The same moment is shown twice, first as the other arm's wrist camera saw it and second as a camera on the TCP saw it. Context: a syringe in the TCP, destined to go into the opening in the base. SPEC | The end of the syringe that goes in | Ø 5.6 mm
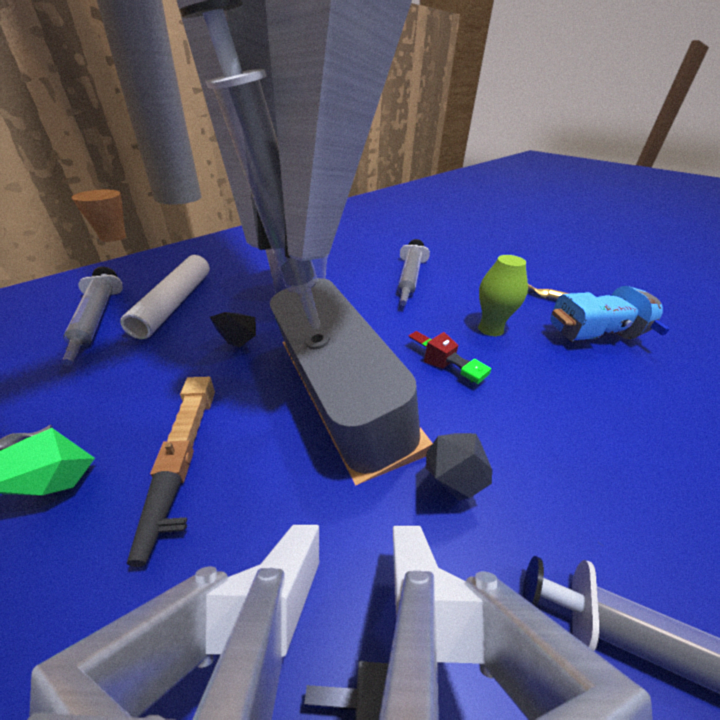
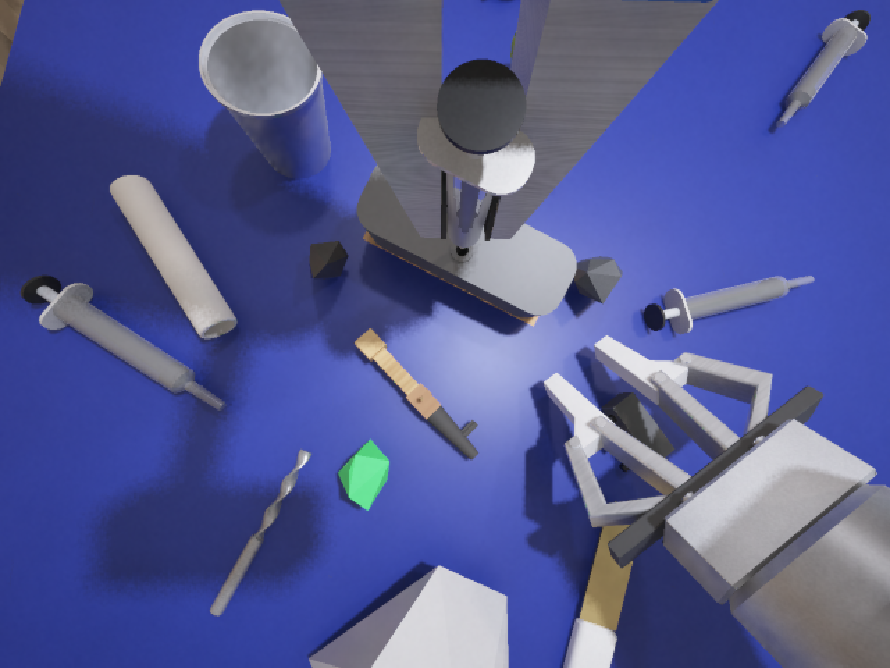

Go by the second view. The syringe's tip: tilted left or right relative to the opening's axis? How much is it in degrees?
Right, 1°
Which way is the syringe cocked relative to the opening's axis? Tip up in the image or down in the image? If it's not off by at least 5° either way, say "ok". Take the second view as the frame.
ok
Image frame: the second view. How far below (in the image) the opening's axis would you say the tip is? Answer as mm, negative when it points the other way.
-1.3
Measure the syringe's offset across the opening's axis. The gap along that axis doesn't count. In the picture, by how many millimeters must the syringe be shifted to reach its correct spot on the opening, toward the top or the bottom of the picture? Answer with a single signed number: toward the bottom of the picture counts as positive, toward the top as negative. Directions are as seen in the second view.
+1.3 mm
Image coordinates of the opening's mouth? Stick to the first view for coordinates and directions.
[317, 338]
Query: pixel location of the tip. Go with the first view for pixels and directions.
[315, 326]
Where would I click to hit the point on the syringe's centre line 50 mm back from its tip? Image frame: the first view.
[280, 218]
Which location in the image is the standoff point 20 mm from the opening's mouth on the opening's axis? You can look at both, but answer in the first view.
[305, 303]
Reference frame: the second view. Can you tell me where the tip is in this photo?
[462, 244]
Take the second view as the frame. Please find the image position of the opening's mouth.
[462, 249]
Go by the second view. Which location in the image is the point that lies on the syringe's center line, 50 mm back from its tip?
[467, 208]
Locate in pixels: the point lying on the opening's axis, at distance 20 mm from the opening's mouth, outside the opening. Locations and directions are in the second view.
[464, 239]
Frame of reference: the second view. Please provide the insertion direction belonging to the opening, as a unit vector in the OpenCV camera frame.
[0.00, -0.05, 1.00]
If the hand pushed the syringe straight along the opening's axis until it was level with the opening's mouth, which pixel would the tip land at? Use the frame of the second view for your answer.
[462, 247]
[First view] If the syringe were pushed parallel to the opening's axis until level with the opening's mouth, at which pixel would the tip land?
[319, 336]
